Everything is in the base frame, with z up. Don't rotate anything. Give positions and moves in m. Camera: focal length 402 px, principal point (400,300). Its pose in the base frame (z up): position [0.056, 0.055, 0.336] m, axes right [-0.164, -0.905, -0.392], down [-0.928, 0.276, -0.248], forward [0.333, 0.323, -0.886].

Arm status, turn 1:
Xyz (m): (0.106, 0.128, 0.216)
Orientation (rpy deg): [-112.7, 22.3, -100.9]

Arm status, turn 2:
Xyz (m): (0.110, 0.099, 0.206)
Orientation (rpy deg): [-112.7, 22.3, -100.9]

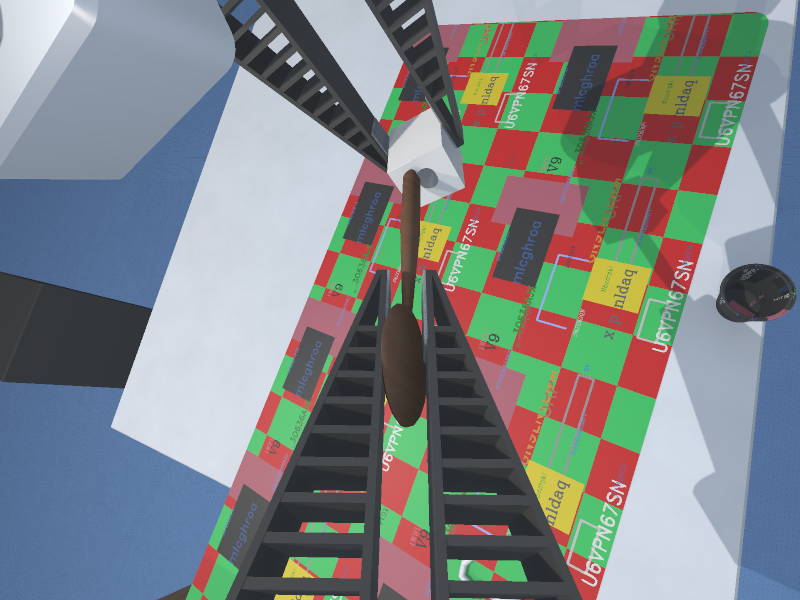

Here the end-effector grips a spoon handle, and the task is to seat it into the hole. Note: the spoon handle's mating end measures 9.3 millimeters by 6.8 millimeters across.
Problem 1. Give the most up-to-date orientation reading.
[-112.7, 22.3, -100.9]

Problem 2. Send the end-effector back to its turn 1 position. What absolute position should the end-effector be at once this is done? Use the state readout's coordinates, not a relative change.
(0.106, 0.128, 0.216)

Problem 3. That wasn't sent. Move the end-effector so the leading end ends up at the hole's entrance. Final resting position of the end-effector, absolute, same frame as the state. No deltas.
(0.108, 0.093, 0.201)
